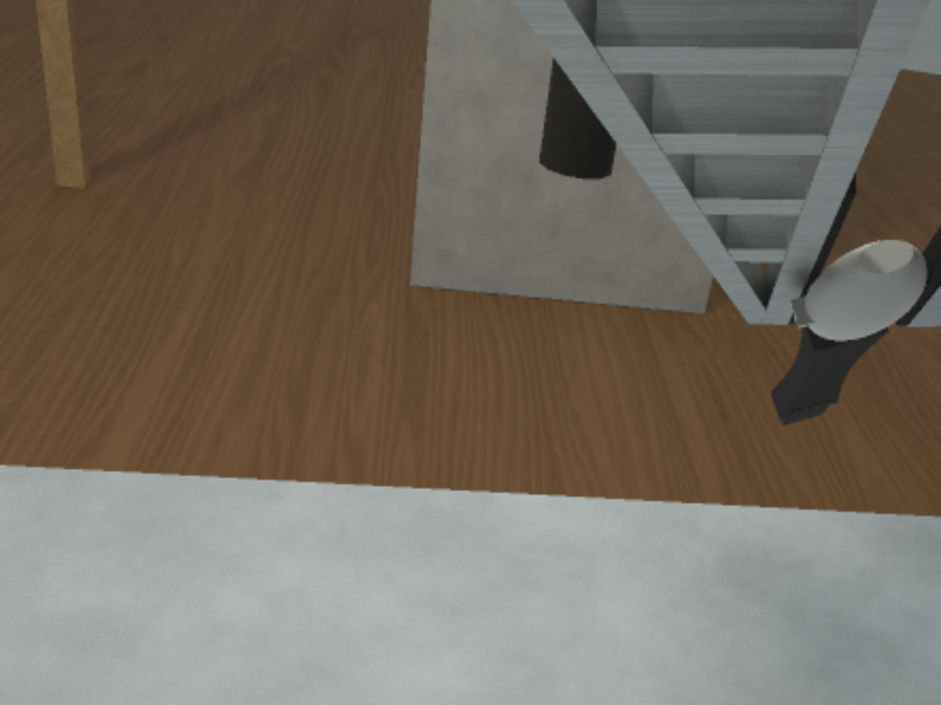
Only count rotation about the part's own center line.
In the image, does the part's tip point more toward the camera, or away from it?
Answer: Away
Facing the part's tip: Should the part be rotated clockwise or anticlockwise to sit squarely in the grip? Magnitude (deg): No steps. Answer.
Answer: 17.1° anticlockwise
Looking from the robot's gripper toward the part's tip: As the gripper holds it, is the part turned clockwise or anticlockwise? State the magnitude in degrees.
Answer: 17.1° anticlockwise
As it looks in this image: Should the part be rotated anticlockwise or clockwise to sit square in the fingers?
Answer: Clockwise
